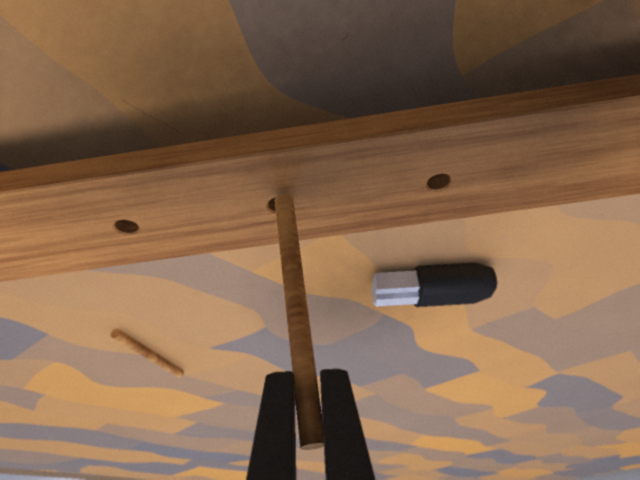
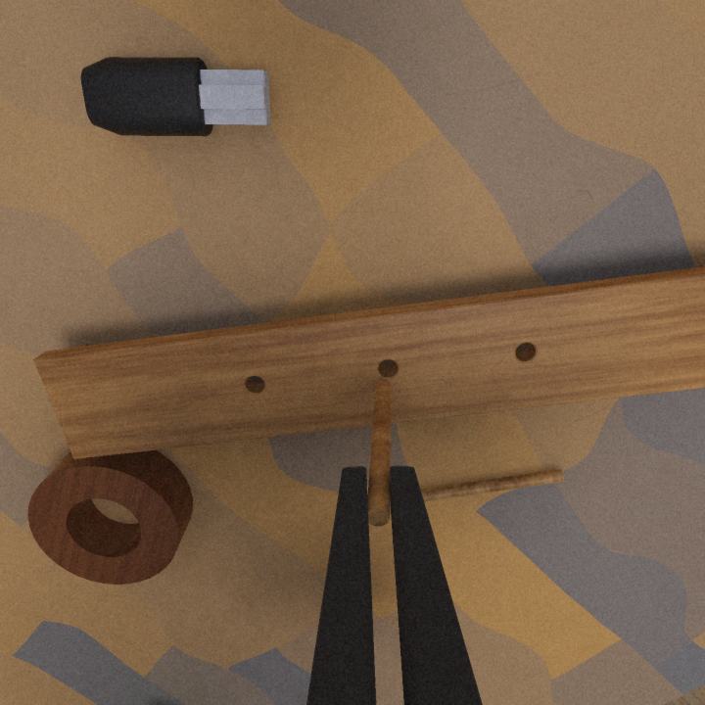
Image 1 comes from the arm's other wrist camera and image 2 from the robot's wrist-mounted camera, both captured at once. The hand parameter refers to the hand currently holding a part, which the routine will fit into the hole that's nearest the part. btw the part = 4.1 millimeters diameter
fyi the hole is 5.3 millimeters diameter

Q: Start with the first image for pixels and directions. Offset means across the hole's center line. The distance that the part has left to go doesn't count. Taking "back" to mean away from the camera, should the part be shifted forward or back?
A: back
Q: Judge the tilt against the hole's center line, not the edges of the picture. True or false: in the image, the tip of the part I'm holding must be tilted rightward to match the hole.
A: True
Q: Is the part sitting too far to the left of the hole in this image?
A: No
